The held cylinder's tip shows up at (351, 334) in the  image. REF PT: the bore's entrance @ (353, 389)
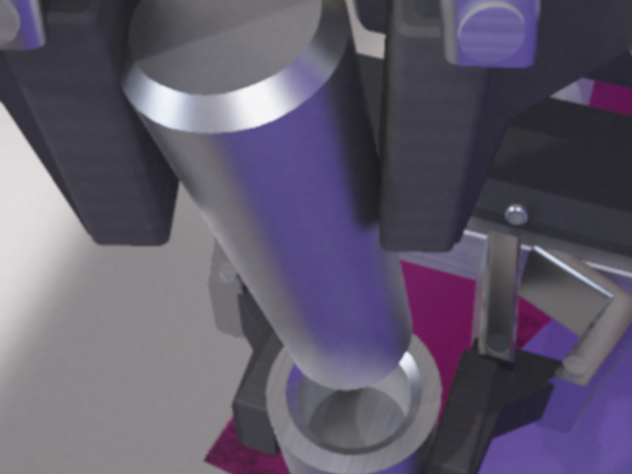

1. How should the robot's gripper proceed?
Swing the held cylinder's tail end 7° right and 4° away from the camera, pivoting on its tip. Move the held cylinder 2.8 mm towards the camera. Then guide it straight in.

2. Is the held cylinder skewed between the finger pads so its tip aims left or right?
Right
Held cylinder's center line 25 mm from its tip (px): (319, 253)
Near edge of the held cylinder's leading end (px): (356, 381)
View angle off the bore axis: 24°
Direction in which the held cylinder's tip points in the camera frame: [0.11, 0.41, 0.90]
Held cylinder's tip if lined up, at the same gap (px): (350, 351)
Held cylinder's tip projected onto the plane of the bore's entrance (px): (355, 374)
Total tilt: 8°
